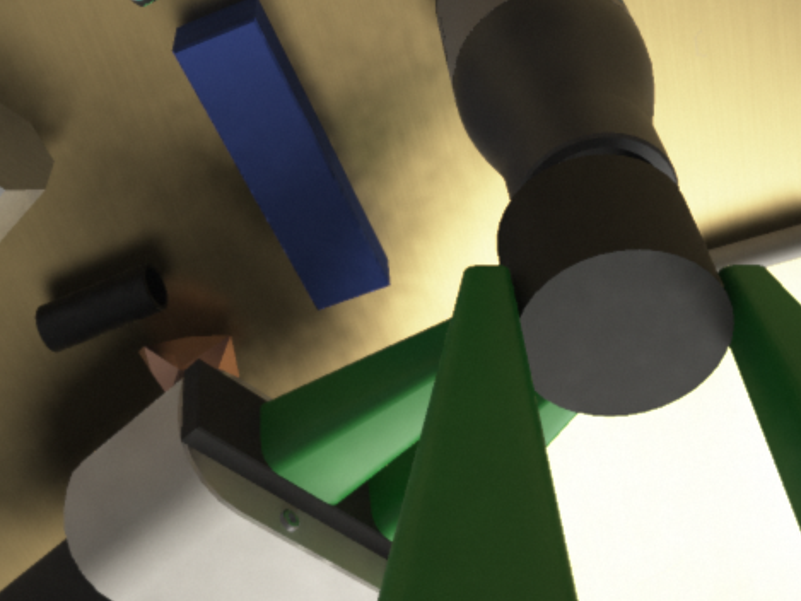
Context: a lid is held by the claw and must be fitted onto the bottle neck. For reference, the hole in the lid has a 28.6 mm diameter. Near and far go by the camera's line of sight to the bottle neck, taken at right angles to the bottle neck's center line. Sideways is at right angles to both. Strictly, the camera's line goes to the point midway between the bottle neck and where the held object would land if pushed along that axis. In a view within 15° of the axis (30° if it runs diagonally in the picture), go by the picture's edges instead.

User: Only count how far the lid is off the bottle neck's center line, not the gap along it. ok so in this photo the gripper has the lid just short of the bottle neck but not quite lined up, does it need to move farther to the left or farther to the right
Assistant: farther to the right
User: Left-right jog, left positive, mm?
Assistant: -2 mm
